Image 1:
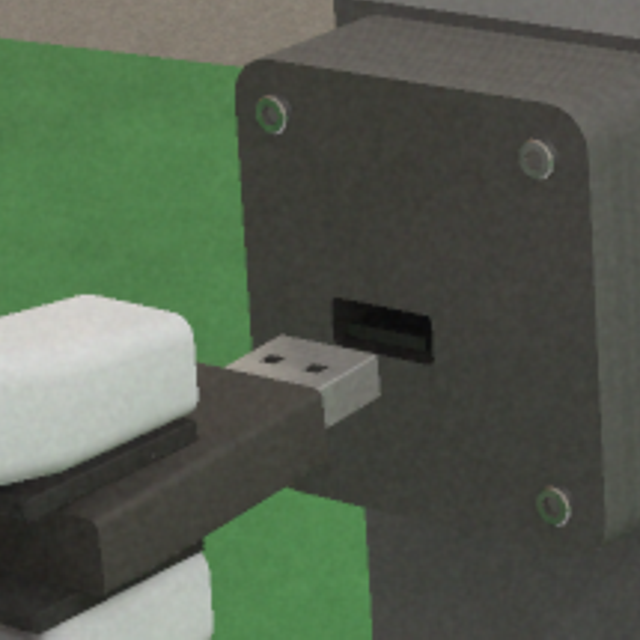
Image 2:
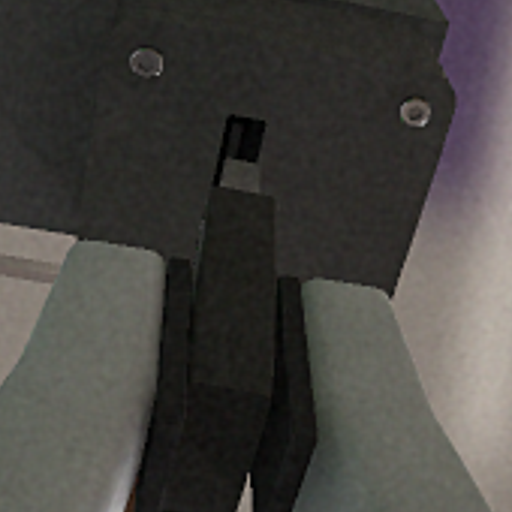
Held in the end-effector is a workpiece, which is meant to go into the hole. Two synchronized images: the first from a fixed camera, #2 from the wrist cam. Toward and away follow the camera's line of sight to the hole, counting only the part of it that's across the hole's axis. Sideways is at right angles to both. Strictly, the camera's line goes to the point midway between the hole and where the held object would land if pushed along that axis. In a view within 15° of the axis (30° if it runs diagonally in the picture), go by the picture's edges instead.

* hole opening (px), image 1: (382, 330)
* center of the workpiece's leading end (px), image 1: (331, 364)
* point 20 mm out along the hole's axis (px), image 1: (255, 391)
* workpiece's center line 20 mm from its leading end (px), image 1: (203, 439)
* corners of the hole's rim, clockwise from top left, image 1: (330, 295), (431, 316), (434, 366), (333, 345)
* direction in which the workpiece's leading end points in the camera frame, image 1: [0.63, -0.27, 0.73]
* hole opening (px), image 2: (237, 160)
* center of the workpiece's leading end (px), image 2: (234, 201)
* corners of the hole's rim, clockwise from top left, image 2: (227, 114), (267, 121), (247, 204), (209, 197)
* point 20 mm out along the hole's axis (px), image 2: (240, 239)
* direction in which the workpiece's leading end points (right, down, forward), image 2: [0.06, -0.51, 0.86]
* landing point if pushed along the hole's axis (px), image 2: (233, 166)
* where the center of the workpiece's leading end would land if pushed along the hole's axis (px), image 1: (390, 336)

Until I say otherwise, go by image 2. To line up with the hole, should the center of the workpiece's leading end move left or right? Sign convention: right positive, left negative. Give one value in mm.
1

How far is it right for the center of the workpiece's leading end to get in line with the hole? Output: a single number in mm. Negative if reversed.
1

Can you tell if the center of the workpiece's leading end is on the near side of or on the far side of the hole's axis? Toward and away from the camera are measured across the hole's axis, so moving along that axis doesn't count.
far side

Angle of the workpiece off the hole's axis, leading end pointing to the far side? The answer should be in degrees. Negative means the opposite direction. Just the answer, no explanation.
0

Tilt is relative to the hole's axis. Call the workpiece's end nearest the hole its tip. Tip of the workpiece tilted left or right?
Right

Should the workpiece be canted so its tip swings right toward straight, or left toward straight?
Left
